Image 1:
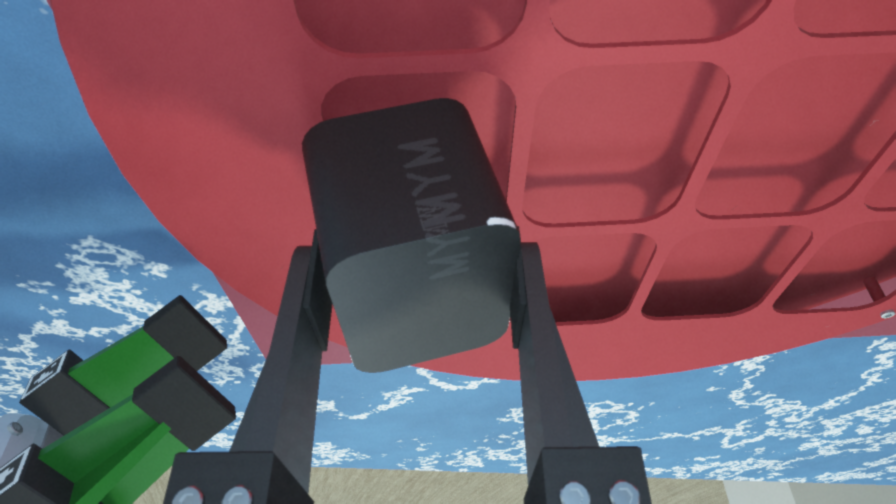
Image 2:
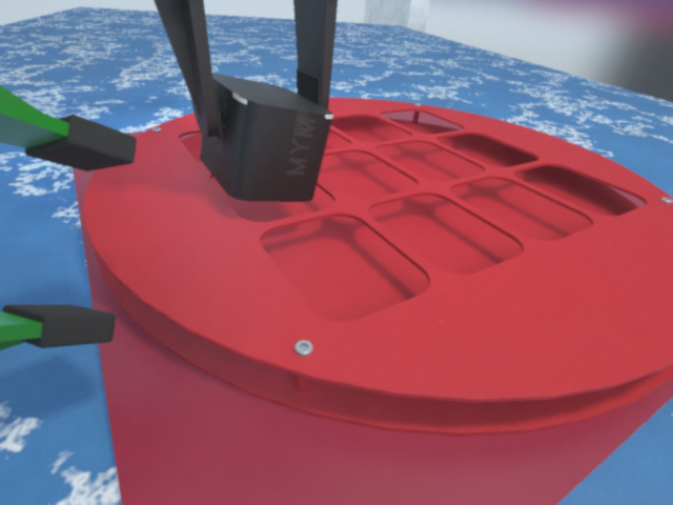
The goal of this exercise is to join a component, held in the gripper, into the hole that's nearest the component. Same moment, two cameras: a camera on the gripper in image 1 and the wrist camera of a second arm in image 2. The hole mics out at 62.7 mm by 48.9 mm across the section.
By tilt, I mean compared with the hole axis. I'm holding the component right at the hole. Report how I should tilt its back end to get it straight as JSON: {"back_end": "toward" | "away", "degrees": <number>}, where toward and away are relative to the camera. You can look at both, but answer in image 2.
{"back_end": "toward", "degrees": 4}
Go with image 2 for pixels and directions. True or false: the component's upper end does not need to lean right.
true
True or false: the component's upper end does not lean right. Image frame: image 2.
false
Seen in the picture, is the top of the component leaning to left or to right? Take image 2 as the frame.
right
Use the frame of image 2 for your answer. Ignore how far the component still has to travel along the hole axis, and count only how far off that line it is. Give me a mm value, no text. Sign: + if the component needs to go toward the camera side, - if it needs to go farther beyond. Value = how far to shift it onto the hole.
-3.3
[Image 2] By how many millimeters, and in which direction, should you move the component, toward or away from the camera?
3.3 mm away from the camera
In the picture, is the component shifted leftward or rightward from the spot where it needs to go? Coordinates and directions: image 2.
It's shifted leftward.
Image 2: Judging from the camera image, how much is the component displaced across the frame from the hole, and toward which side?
7.3 mm toward the left
